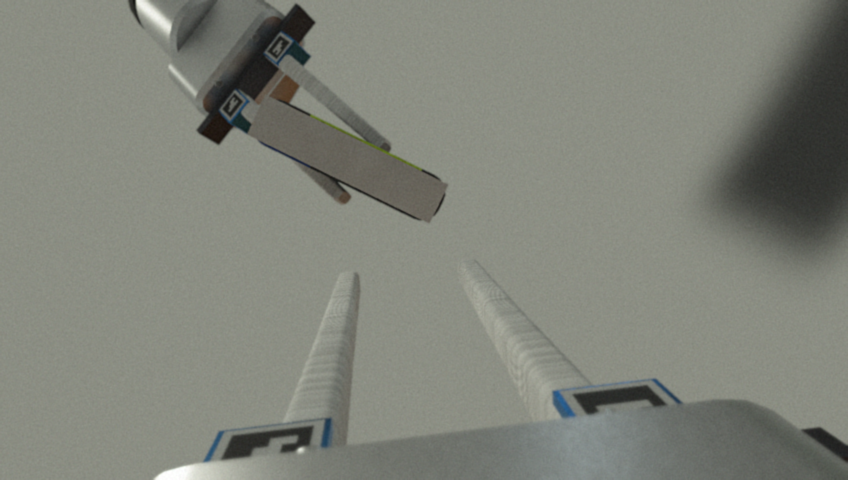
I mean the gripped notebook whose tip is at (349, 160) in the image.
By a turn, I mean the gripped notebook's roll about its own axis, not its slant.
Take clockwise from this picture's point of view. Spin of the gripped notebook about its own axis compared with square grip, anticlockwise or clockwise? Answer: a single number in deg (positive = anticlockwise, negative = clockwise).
+14

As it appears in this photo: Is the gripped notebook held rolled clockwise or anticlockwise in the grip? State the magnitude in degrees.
14° anticlockwise
